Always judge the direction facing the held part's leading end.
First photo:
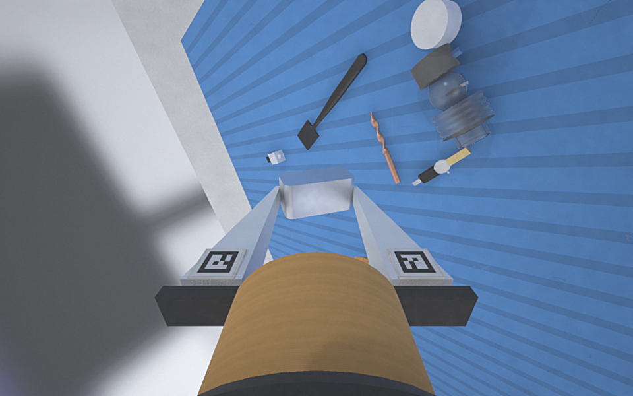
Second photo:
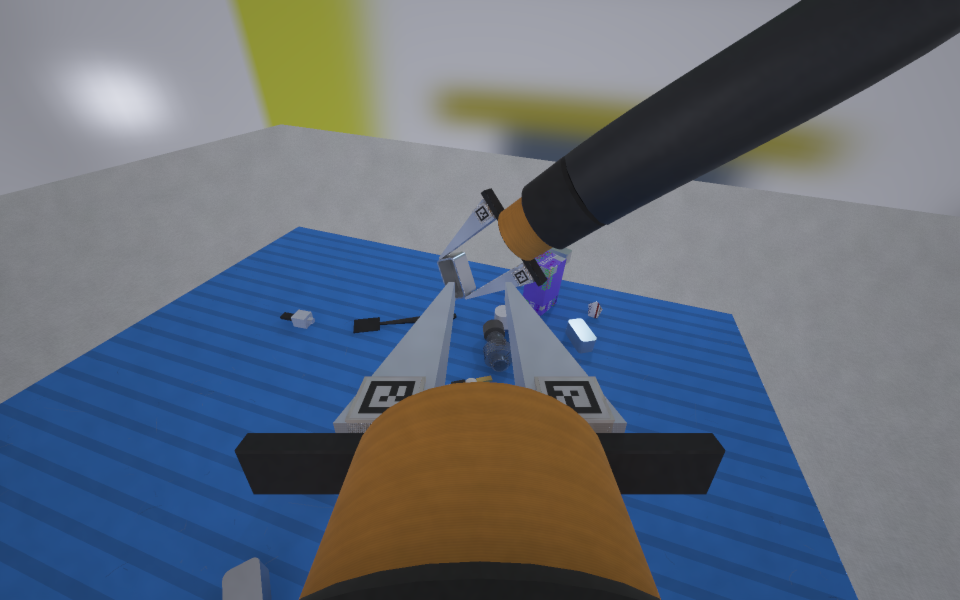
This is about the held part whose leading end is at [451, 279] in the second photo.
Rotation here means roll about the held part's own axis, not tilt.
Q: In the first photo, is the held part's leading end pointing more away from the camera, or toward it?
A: away

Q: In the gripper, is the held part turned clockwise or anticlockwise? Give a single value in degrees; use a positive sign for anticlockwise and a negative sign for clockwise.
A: -19
